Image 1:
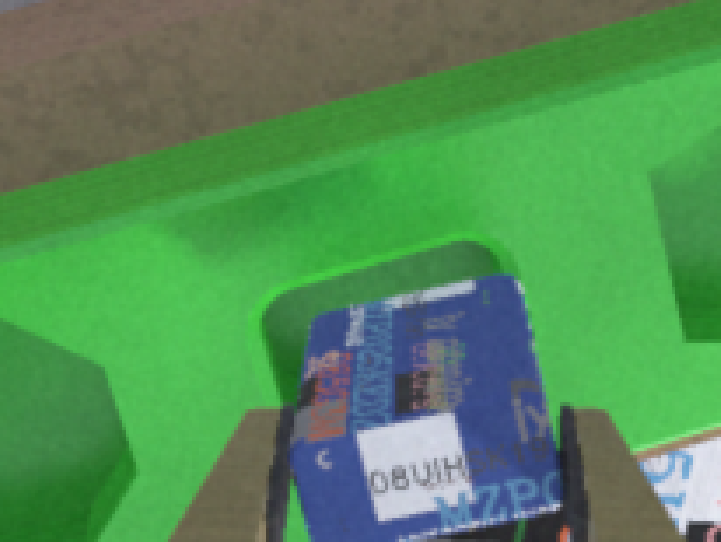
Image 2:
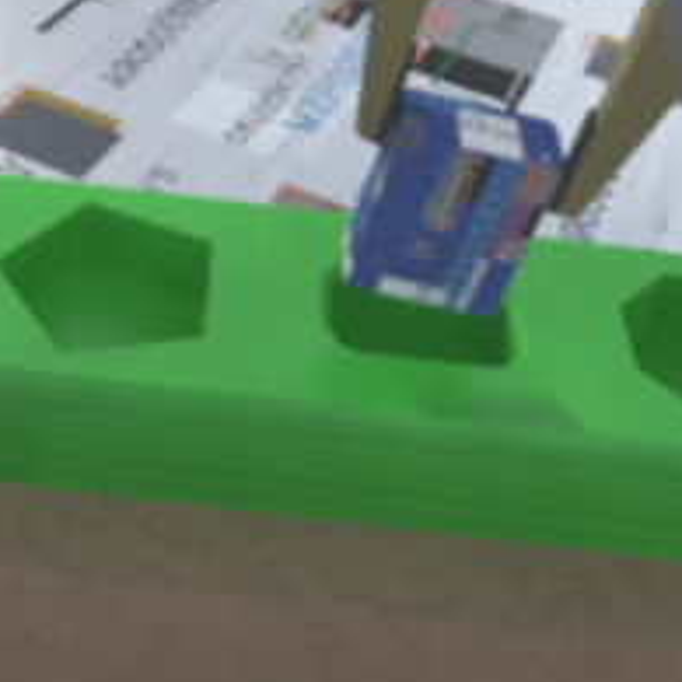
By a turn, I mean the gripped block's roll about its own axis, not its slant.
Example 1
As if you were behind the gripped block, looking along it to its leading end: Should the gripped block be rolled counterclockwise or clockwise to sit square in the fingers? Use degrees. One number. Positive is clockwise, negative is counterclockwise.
12.8

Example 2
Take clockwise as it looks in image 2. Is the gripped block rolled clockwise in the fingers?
No

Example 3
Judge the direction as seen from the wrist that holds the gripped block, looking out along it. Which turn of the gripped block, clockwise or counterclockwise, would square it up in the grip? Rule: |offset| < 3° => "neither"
Clockwise
